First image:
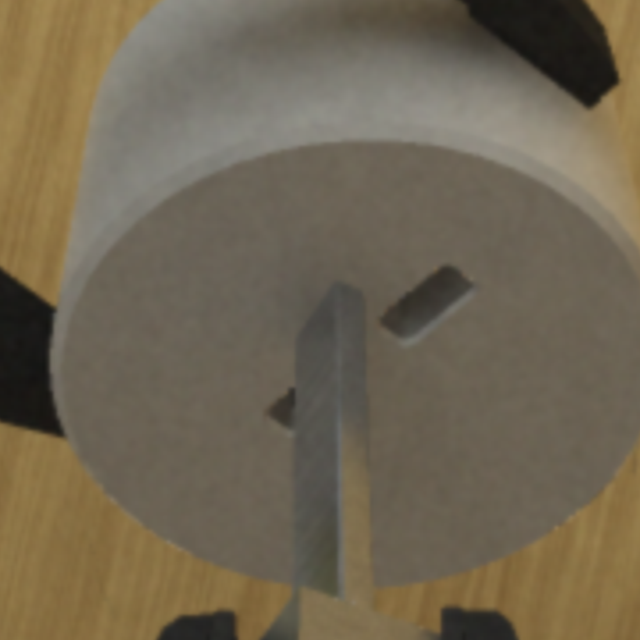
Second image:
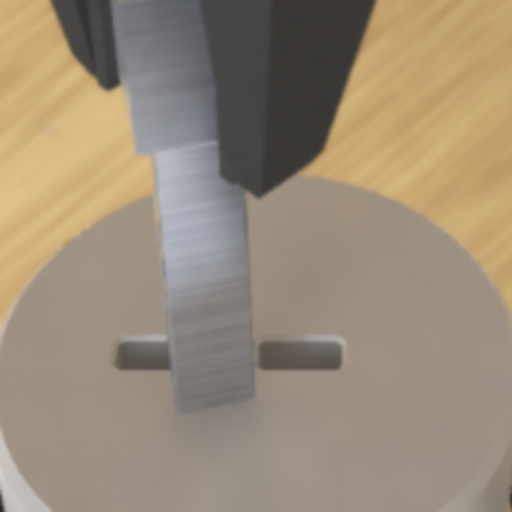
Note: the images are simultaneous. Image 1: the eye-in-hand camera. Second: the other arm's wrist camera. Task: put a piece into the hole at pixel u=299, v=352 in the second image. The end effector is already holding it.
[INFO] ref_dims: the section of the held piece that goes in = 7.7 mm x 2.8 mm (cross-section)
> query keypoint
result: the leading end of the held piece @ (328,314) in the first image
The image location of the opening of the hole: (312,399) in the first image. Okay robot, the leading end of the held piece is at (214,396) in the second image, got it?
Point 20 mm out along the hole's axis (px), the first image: (312,582)
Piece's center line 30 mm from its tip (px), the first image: (332,600)
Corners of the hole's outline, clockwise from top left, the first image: (263,416), (330,361), (361,382), (294,436)
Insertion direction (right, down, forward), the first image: [-0.06, -0.48, 0.87]
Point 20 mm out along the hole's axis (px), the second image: (296,199)
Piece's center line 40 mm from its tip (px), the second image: (189,51)
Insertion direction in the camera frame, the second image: [0.00, 0.86, 0.51]
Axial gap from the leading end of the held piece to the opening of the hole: 0.1 mm
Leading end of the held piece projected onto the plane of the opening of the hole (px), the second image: (214,397)
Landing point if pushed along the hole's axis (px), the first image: (328,313)
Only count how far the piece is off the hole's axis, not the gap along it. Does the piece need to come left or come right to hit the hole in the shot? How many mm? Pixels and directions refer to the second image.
Right, 8.5 mm
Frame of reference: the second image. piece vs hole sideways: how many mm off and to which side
8.5 mm, left
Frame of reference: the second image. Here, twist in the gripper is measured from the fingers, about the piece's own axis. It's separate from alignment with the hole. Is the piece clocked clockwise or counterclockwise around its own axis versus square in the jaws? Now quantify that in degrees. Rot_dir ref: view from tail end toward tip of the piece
Clockwise, 30°
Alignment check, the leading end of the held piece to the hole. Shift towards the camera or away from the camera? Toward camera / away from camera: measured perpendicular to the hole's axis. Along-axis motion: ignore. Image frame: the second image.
Away
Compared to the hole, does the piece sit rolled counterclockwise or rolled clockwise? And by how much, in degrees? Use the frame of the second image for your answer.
Counterclockwise, 15°
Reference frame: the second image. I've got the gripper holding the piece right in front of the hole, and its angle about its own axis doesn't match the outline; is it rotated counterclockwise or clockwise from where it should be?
It's rotated 15° counterclockwise from where it should be.
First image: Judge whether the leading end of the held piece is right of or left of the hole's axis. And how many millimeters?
Right, 1.5 mm
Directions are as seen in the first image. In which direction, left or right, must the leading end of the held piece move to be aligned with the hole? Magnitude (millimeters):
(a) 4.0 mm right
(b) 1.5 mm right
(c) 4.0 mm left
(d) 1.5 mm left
d
